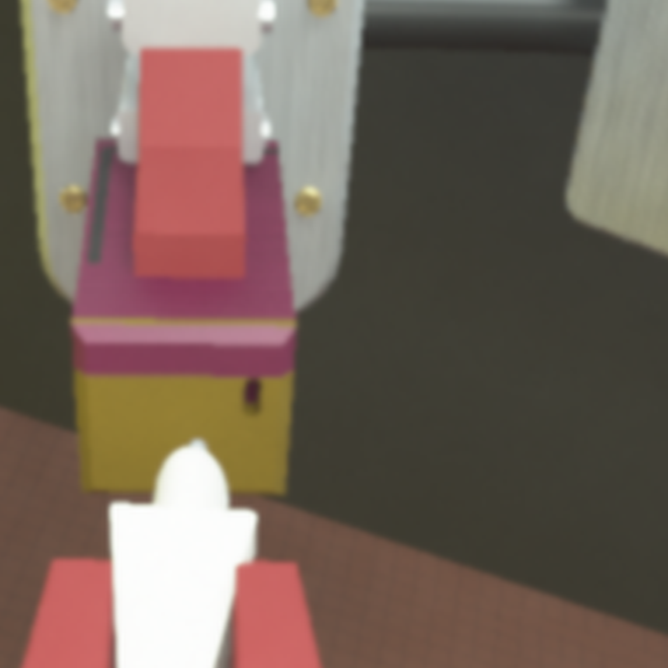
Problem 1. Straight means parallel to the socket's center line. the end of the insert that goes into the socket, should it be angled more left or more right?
left
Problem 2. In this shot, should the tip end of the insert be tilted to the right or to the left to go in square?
It should be tilted to the left.
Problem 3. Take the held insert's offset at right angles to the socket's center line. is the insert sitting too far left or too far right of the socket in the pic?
too far left
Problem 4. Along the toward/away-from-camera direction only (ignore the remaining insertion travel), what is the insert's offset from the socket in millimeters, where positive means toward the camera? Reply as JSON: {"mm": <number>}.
{"mm": 4.3}
